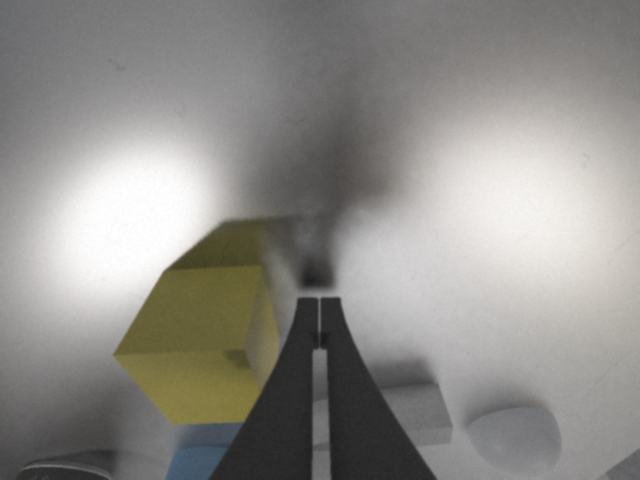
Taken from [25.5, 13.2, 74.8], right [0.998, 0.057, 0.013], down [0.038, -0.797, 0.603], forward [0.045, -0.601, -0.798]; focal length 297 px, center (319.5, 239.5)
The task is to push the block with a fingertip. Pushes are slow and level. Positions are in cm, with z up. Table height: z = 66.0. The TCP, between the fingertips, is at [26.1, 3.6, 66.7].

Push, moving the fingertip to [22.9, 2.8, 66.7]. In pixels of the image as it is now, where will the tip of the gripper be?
[243, 317]

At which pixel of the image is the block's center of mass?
[216, 345]

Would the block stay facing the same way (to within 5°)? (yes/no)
yes

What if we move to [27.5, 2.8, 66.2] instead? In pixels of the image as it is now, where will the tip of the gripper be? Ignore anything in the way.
[350, 310]
